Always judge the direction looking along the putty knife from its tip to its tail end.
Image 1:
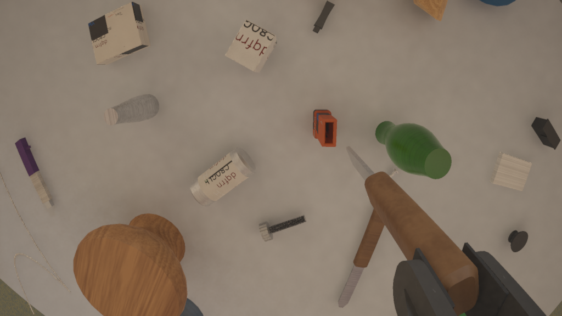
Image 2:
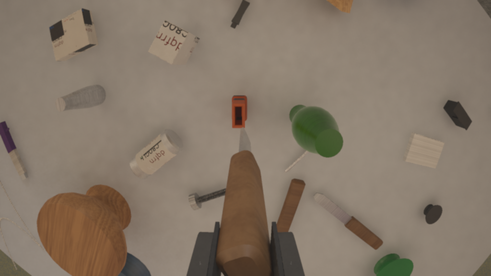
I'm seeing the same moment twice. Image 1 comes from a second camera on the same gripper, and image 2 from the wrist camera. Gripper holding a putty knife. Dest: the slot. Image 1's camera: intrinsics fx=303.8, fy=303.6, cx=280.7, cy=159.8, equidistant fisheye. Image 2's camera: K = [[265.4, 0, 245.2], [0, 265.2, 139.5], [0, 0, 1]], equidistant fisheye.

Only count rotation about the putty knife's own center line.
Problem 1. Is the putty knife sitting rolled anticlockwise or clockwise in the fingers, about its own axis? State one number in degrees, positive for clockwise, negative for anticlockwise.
24
